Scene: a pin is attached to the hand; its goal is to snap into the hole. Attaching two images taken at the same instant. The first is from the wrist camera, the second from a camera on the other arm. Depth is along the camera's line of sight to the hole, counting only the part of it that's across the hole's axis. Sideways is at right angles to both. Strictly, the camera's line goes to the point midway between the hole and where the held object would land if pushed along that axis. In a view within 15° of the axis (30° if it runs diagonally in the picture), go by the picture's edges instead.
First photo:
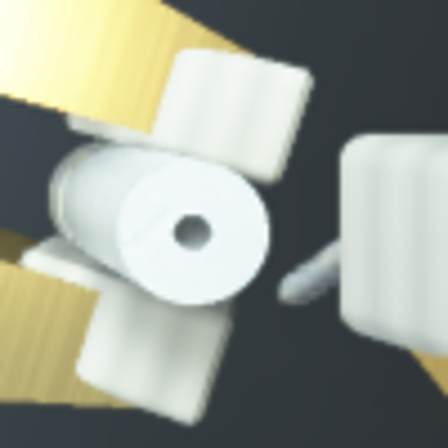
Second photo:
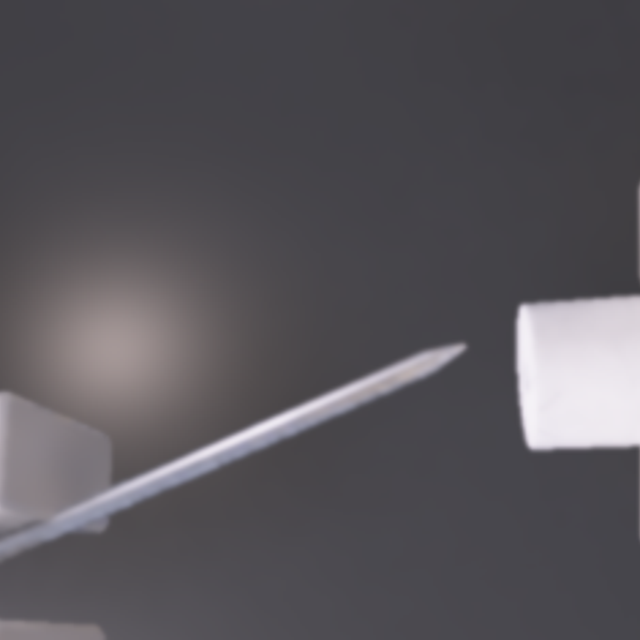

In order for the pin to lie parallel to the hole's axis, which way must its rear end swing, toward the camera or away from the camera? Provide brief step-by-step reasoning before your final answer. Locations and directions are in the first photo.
Tip at [282, 300]
10 mm back along its center line: [341, 258]
If it were straight, that would be at [346, 329]
The difference has a component of 30.0 px toward the camera
At about 19.68 px/mm, that's 30.0 / 19.68 = 1.5 mm
Its rear end leans asin(1.5 / 10) = 9° that way, so its tip points away from the camera
So: Away
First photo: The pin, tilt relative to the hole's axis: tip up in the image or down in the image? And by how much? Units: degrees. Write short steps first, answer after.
Tip at [282, 300]
10 mm back along its center line: [341, 258]
If it were straight, that would be at [346, 329]
The difference has a component of 63.3 px up in the image
At about 18.75 px/mm, that's 63.3 / 18.75 = 3.4 mm
Its rear end leans asin(3.4 / 10) = 20° that way, so its tip points down in the image
So: 20° down
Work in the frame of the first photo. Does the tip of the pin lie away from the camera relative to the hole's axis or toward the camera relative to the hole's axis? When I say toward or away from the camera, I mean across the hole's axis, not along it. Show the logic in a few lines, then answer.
The first photo: tip at [282, 300], hole at [192, 232]
The second photo: tip at [465, 345], hole at [526, 376]
Let g be the gap along the axis, d the offset away from the first photo's camera, and s the offset downward in the first photo
s ≈ 1.6 mm
In the first photo it looks 6.0 mm out along the axis: 0.28 g + 0.96 d - 0.03 s = 6.0
In the second photo it looks 3.8 mm out along the axis: 0.99 g + 0.1 d - 0.02 s = 3.8
Solving: g = 3.3 mm, d = 5.3 mm
So: Away
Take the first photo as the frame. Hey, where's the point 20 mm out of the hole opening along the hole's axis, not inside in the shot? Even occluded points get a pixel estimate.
[308, 279]
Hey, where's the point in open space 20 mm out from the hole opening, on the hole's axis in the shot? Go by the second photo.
[214, 393]
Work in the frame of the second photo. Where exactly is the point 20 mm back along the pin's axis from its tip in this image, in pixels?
[202, 460]
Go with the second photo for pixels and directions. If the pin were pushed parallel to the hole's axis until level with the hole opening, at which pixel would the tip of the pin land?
[516, 341]
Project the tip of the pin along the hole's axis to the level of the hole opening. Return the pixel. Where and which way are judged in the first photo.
[263, 291]
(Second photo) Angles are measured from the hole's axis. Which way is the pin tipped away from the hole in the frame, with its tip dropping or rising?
rising
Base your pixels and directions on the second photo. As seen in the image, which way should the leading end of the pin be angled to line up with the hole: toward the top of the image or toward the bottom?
bottom
